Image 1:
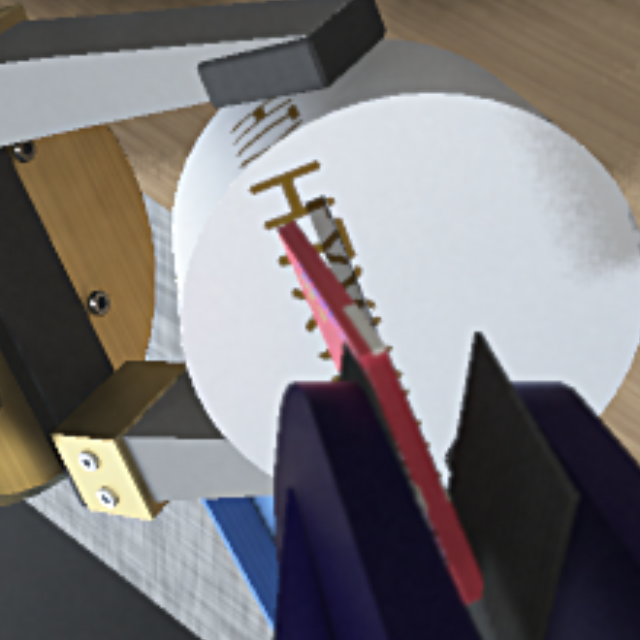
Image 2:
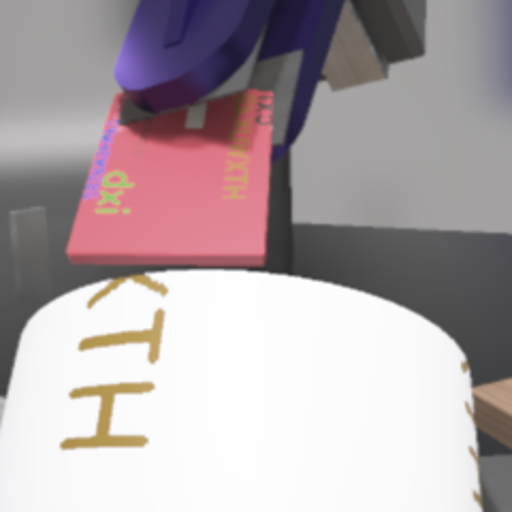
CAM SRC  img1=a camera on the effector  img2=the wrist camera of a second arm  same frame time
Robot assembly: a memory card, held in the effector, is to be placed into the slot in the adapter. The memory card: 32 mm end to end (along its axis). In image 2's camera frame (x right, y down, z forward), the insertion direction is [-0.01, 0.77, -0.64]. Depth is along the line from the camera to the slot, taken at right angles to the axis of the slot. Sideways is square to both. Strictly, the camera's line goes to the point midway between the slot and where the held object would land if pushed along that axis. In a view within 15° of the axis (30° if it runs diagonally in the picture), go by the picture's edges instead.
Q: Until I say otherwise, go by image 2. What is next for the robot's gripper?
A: Swing the memory card's back end 6 degrees toward the camera, pivoting on its leading end. Move the memory card 5 mm right and 3 mm away from the camera. Then guide it straight in.
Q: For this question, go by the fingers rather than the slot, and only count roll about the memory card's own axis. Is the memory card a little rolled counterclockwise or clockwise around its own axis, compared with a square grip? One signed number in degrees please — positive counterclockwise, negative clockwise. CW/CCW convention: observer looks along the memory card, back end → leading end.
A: 25
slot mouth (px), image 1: [350, 290]
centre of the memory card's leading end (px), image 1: [327, 323]
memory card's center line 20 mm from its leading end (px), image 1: [383, 410]
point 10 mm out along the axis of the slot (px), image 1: [367, 328]
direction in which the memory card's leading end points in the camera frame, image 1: [-0.02, -0.29, 0.96]
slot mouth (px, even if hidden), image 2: [187, 373]
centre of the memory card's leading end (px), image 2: [163, 260]
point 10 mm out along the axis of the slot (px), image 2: [196, 298]
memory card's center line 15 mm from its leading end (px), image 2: [178, 173]
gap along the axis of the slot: 13 mm
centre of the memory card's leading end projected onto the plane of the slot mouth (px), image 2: [148, 358]
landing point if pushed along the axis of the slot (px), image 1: [309, 273]
